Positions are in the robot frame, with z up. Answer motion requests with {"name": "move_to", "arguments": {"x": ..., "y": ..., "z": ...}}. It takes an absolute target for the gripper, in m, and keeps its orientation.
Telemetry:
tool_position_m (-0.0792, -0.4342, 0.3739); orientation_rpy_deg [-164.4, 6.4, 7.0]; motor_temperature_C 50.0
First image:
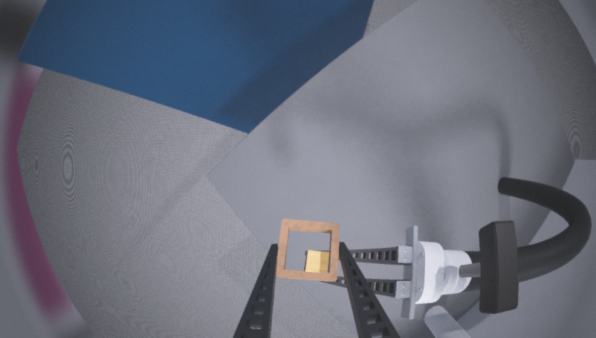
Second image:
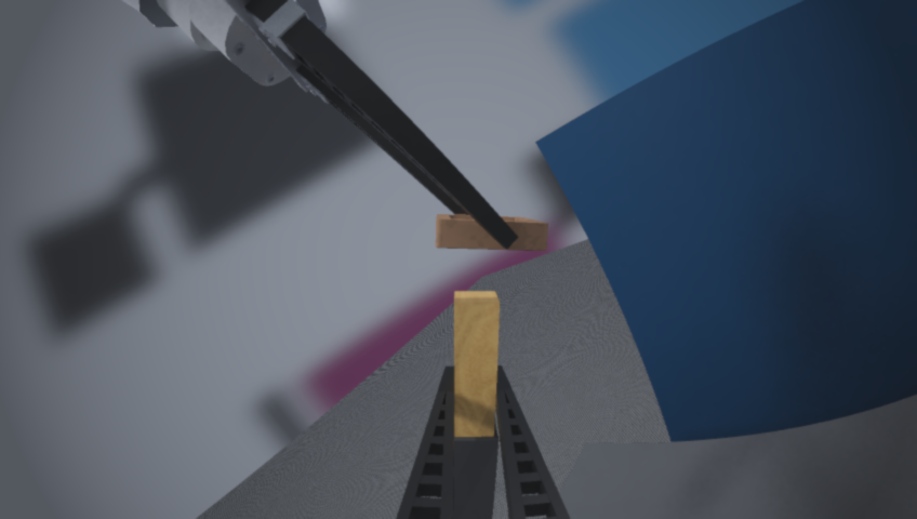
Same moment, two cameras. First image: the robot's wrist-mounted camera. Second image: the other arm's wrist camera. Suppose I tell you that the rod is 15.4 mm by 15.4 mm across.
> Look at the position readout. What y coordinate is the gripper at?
-0.4342
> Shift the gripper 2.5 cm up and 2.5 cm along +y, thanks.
{"name": "move_to", "arguments": {"x": -0.0792, "y": -0.4092, "z": 0.3989}}
